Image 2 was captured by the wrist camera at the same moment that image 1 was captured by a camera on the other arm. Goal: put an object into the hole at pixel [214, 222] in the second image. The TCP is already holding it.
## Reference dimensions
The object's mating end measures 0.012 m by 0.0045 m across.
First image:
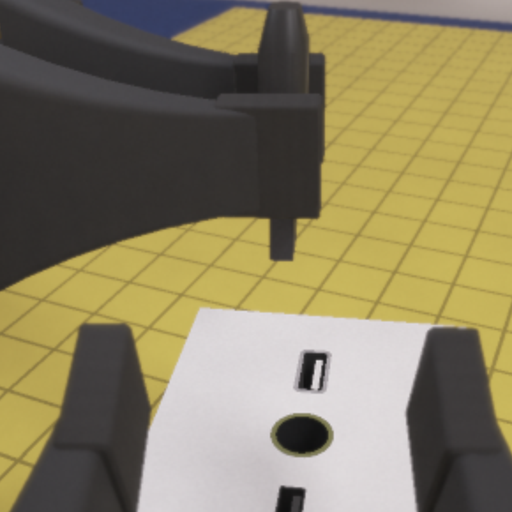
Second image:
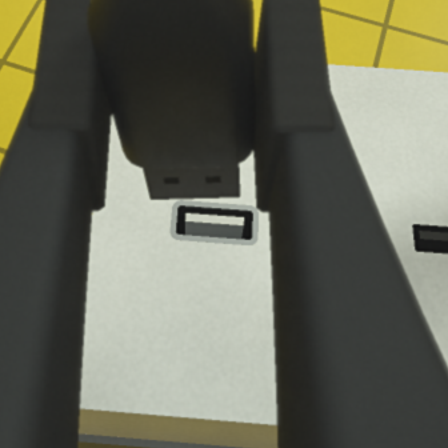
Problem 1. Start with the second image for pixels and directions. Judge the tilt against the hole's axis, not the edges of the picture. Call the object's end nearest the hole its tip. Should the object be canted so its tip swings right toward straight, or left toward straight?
Left

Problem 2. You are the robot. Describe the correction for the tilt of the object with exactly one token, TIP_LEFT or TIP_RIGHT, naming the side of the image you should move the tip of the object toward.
TIP_LEFT

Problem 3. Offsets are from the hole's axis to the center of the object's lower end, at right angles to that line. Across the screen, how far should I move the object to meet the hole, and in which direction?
3.3 mm to the right

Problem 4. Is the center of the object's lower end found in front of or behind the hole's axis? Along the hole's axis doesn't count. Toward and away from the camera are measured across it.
In front

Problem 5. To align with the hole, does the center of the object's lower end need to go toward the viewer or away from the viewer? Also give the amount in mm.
Away, 6.5 mm

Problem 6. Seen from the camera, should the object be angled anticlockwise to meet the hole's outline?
No

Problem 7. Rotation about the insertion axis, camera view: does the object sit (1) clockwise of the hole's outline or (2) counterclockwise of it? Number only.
2

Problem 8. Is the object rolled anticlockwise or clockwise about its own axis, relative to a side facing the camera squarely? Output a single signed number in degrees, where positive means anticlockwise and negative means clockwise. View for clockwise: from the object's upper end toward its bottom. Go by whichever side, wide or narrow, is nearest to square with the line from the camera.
-8
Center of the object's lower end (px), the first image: (283, 248)
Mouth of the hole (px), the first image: (313, 370)
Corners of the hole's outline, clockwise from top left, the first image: (304, 351), (327, 353), (322, 391), (297, 389)
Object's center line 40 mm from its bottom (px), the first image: (284, 28)
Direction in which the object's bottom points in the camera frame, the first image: [0.00, 0.86, 0.51]
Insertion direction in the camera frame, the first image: [0.01, 0.81, 0.58]
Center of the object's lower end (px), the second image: (195, 184)
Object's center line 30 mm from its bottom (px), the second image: (176, 55)
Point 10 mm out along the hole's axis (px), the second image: (217, 196)
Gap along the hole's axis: 27.3 mm
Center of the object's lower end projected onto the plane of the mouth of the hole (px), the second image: (191, 259)
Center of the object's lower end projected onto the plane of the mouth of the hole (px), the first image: (284, 358)

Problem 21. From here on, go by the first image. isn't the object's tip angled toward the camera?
yes

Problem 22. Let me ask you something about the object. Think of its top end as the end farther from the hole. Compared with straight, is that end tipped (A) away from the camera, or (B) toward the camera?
A
